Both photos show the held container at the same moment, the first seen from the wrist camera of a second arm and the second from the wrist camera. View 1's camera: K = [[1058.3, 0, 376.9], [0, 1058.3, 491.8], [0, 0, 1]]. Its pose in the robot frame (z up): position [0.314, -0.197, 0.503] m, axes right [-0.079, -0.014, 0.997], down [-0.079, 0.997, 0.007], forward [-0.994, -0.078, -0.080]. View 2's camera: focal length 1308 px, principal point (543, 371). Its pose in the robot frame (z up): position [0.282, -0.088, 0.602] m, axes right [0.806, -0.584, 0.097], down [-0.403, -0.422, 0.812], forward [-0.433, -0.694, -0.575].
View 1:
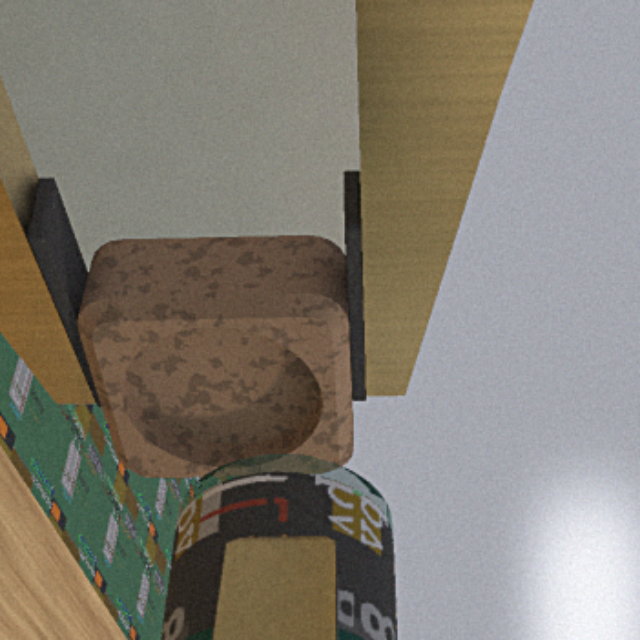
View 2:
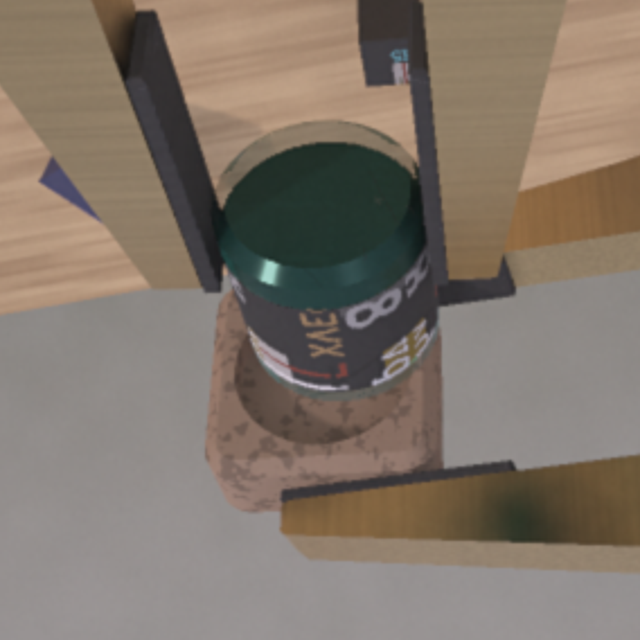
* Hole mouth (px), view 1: (222, 402)
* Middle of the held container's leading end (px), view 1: (286, 515)
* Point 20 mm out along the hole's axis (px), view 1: (213, 501)
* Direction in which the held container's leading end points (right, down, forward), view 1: [-0.02, -0.76, 0.65]
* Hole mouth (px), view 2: (324, 365)
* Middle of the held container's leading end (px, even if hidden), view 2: (347, 326)
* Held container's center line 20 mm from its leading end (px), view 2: (329, 248)
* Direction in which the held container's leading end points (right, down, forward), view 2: [-0.01, 0.51, 0.86]
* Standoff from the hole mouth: 29.5 mm
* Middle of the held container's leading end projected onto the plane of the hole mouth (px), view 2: (371, 420)
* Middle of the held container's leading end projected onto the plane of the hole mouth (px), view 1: (292, 361)
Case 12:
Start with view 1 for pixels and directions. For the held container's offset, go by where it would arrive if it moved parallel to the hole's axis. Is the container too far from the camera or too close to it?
Too close to the camera, by 10.0 mm.
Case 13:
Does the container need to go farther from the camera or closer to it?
Farther from the camera, by 10.0 mm.
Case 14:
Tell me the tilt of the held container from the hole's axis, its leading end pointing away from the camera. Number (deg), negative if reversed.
1
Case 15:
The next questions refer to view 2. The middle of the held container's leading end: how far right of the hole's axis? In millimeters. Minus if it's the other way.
5.2
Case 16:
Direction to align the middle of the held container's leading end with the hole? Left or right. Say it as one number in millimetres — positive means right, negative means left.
-5.2
